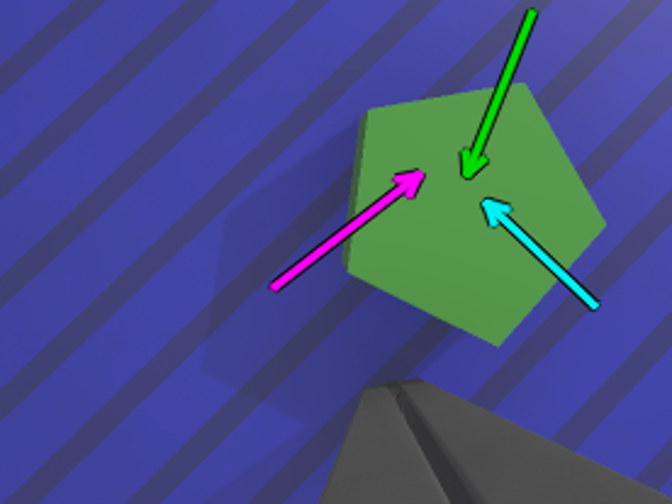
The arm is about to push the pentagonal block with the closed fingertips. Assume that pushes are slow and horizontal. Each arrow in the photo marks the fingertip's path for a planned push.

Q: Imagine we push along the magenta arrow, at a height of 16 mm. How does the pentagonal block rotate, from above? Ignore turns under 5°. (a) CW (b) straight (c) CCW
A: a
